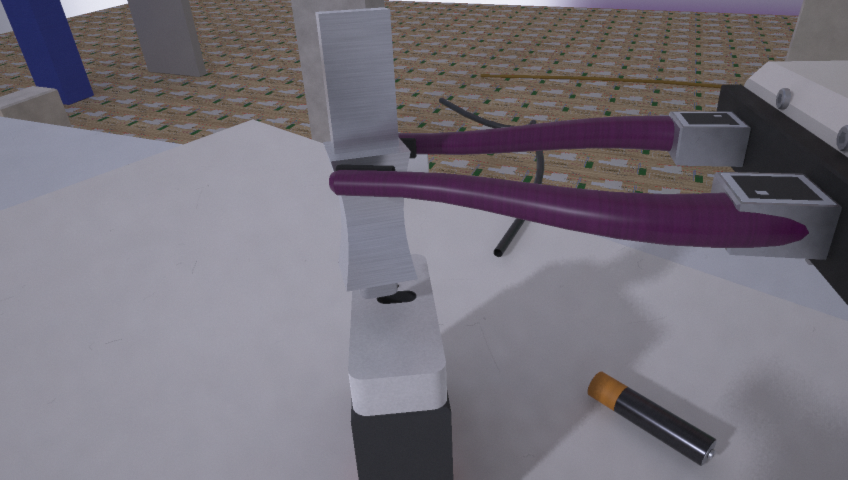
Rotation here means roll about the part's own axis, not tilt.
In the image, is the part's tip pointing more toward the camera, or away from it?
away

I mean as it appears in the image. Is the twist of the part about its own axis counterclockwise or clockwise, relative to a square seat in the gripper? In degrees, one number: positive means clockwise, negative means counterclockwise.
-27
